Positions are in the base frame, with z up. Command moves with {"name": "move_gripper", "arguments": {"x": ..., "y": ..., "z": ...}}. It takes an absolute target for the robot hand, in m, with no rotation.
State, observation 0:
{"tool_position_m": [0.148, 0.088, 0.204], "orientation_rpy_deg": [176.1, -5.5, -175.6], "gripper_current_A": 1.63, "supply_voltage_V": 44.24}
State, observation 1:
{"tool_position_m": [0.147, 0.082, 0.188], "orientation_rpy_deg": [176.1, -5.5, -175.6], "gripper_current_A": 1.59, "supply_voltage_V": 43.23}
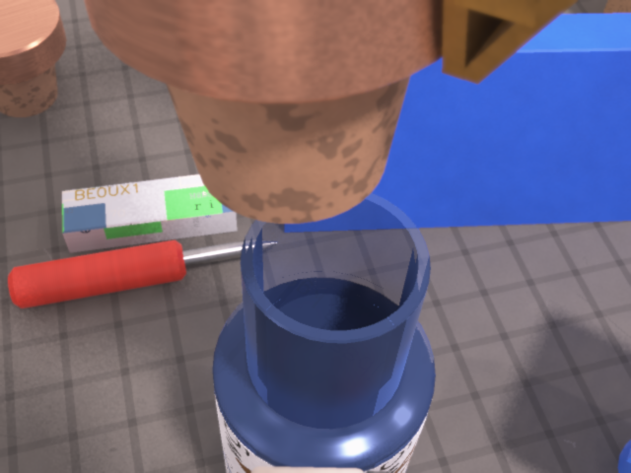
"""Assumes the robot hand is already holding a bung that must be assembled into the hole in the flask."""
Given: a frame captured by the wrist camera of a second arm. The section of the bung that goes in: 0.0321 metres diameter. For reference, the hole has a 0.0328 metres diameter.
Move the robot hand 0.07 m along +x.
{"name": "move_gripper", "arguments": {"x": 0.217, "y": 0.082, "z": 0.188}}
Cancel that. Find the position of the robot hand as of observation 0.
[0.148, 0.088, 0.204]
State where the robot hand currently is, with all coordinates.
[0.147, 0.082, 0.188]
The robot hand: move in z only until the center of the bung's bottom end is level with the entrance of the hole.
{"name": "move_gripper", "arguments": {"x": 0.147, "y": 0.082, "z": 0.143}}
